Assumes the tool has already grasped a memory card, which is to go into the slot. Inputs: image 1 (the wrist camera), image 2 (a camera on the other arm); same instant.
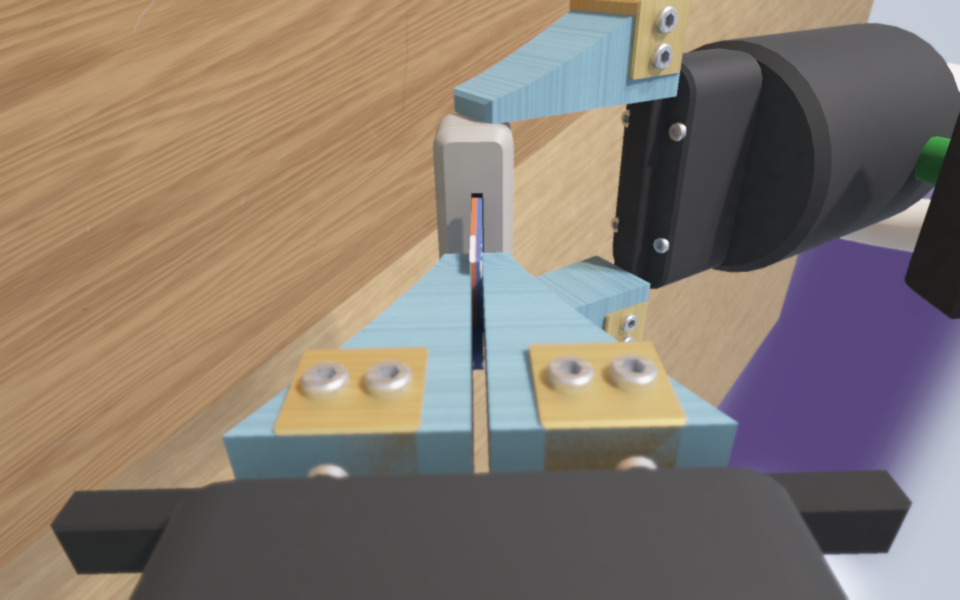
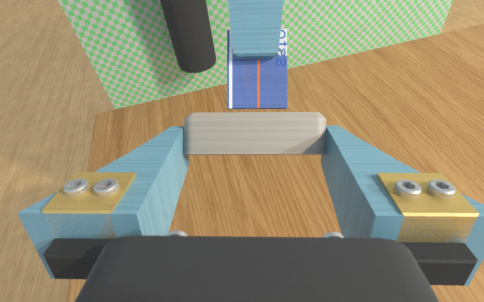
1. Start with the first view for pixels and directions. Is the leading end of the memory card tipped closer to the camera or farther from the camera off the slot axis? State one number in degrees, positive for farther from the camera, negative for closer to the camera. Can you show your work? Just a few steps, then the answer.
If it were straight, the memory card would be seen about 25° from end-on
It's seen about 25° from end-on
Its rear end leans 25 - 25 = 0°
So: 0

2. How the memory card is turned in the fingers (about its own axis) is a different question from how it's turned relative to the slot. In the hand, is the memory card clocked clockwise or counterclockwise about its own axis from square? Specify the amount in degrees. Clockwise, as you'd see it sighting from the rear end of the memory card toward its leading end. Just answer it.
0°
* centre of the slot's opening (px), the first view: (478,242)
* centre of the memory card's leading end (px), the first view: (478,246)
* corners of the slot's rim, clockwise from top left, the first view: (471,193), (483,192), (484,288), (473,288)
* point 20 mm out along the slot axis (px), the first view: (477,283)
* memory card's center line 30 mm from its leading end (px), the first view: (477,313)
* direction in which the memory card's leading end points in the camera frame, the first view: [0.00, -0.50, 0.87]
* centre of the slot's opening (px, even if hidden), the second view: (256,114)
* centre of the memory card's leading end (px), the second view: (257,108)
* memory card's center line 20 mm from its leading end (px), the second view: (257,59)
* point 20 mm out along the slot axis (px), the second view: (256,65)
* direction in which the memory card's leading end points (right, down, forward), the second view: [0.00, 1.00, -0.03]
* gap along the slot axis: 2.4 mm
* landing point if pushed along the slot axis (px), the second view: (257,114)
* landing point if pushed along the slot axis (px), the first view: (478,242)
